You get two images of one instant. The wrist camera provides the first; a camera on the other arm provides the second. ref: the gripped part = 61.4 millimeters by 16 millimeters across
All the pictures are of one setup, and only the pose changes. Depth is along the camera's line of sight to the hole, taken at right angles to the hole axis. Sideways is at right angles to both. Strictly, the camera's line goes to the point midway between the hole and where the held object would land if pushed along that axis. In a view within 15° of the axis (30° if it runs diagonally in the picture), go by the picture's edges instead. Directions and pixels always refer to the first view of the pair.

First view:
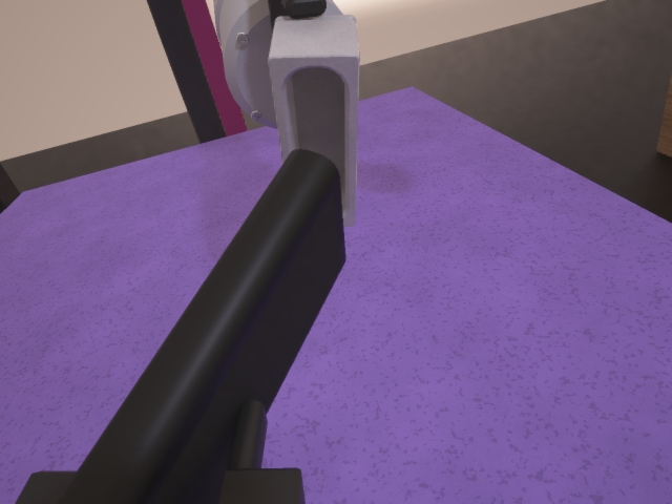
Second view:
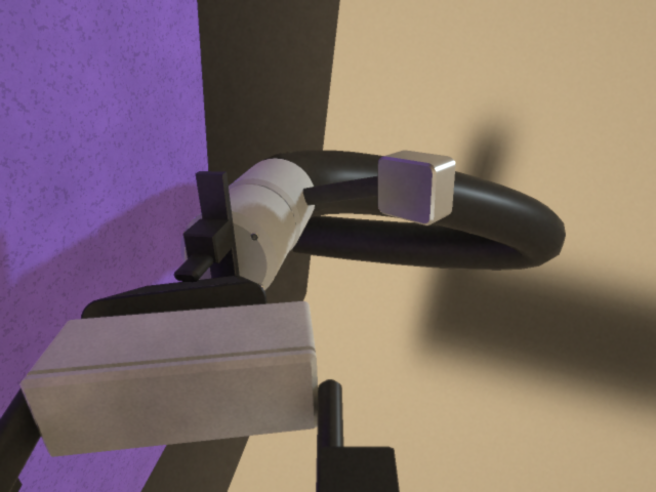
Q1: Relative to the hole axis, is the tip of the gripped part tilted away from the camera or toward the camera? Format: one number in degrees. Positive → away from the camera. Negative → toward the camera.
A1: -12
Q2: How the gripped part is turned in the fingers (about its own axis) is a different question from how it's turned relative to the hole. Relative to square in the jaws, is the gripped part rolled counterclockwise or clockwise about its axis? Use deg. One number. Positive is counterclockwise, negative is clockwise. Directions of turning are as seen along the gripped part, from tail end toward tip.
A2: 2
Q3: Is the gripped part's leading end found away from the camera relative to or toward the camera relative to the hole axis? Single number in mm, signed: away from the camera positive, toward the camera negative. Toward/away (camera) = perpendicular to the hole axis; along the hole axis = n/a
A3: 8.8
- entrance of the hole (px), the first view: (319, 157)

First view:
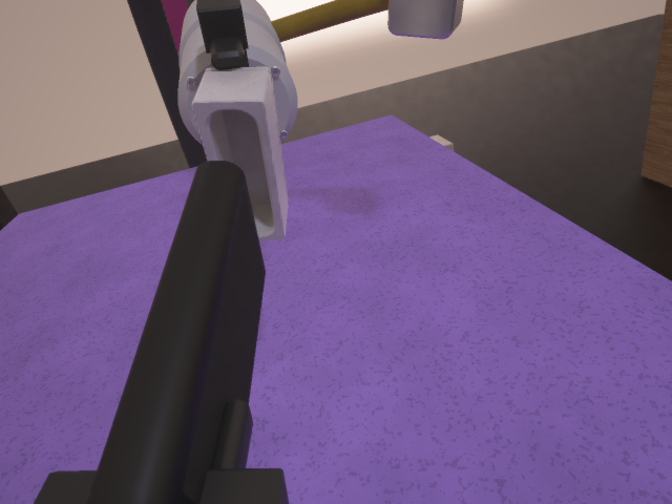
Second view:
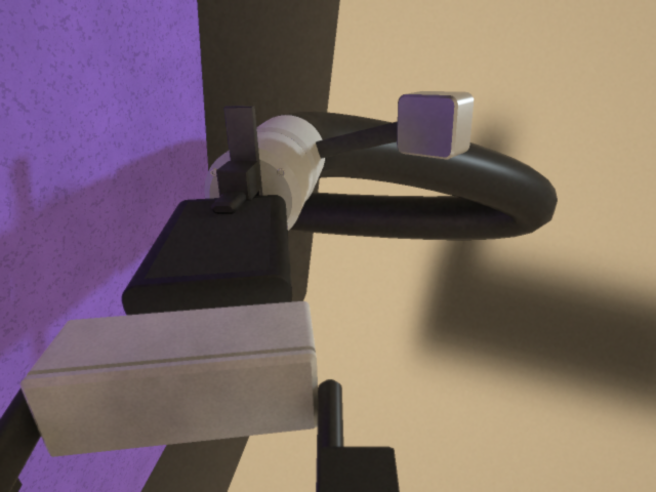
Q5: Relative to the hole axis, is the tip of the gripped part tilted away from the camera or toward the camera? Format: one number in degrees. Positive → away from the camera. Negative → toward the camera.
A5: 0
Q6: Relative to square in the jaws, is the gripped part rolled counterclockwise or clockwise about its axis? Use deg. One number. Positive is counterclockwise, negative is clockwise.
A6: 0
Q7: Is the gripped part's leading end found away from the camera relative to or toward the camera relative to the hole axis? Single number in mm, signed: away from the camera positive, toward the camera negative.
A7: 0.0
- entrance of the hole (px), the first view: (244, 181)

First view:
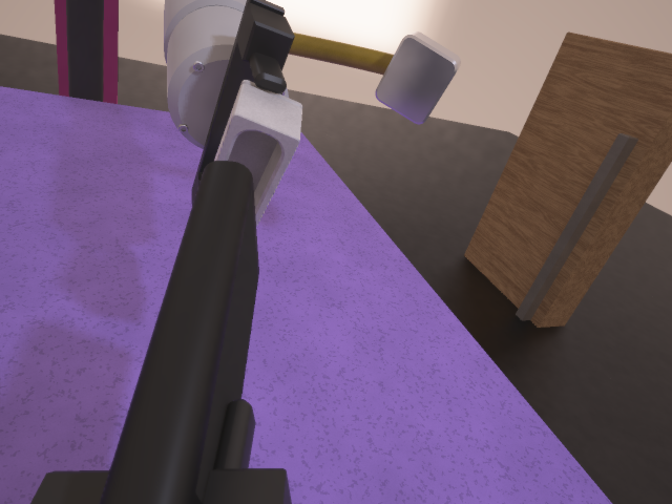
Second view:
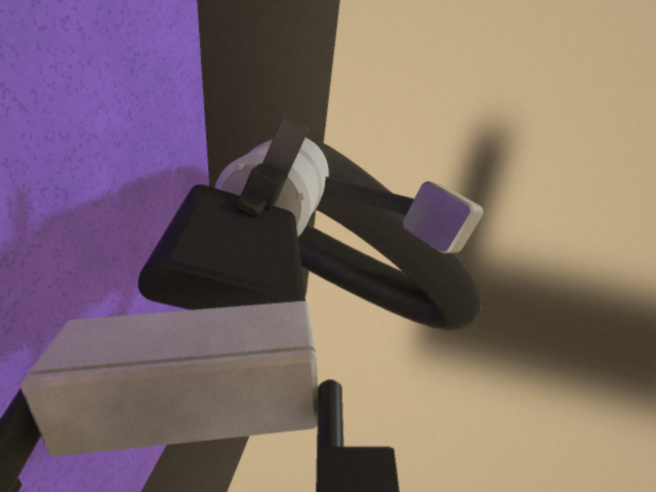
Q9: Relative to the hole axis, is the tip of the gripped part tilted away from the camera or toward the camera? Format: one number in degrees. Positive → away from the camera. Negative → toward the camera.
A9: 0
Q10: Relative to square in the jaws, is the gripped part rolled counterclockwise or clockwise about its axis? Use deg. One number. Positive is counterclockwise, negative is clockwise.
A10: -6
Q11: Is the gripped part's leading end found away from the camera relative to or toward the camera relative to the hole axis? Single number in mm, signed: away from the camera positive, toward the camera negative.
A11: -6.1
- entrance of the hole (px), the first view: (238, 194)

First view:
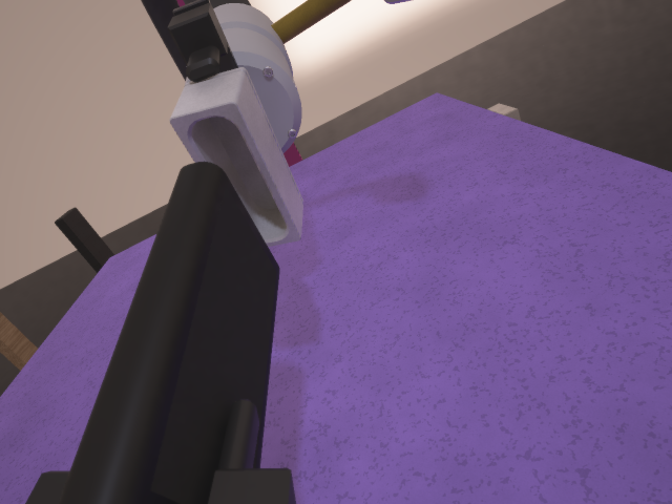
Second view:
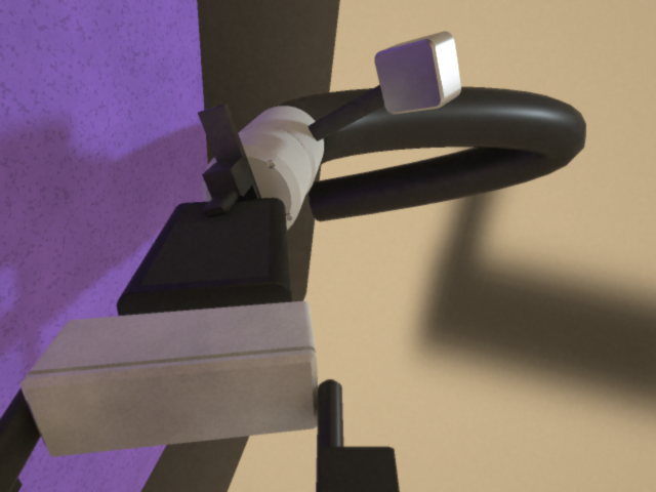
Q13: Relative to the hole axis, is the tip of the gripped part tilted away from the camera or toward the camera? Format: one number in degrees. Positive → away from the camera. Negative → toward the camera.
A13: 0
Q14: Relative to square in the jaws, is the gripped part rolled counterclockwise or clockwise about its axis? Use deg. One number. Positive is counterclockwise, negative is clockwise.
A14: 14
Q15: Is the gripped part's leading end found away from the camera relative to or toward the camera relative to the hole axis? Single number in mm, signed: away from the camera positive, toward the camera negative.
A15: 0.3
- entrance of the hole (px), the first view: (243, 187)

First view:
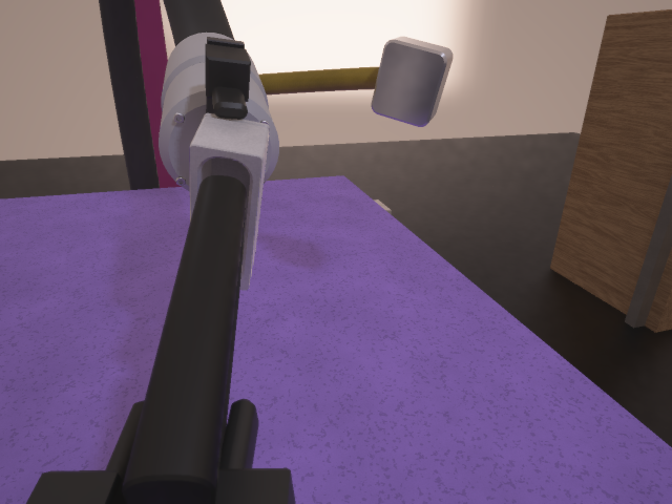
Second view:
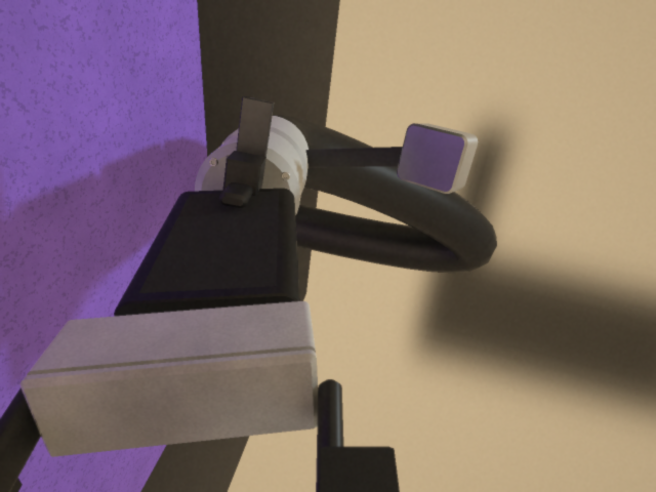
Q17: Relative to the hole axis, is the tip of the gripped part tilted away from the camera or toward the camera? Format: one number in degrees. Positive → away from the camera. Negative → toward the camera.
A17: 2
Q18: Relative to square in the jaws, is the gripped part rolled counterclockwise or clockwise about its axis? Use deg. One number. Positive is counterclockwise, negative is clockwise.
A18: -12
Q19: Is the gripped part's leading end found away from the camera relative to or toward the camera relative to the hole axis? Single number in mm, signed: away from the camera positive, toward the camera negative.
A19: -2.6
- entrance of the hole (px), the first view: (222, 228)
